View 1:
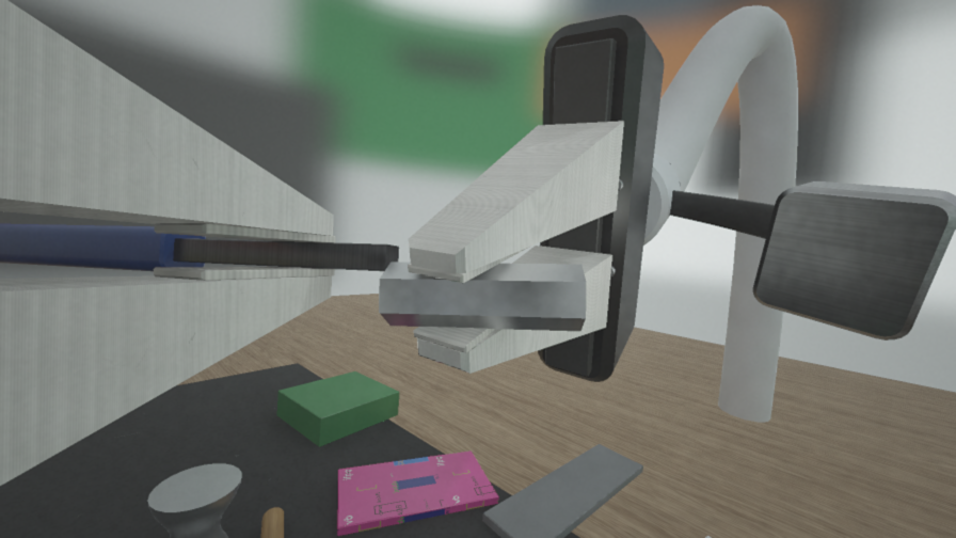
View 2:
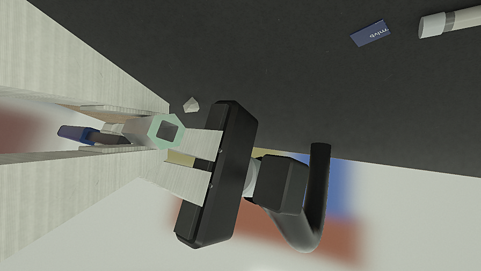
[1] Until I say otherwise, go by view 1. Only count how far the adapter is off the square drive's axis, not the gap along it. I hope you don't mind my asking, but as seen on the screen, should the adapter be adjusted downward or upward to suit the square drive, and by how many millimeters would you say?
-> Upward, 8 mm
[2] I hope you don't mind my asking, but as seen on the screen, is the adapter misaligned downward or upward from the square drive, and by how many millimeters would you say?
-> Downward, 8 mm
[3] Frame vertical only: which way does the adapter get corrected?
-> Toward the top
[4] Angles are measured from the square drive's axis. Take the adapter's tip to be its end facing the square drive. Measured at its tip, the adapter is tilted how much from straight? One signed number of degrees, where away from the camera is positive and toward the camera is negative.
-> -8°
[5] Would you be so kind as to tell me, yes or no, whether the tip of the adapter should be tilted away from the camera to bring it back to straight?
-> Yes
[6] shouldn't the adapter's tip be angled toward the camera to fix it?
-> no
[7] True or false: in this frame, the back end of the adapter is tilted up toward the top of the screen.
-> True
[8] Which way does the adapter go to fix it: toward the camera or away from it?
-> Away from the camera, 2 mm.
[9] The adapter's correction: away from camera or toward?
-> Away from the camera.
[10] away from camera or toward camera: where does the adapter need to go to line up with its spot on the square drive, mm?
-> away from camera, 2 mm
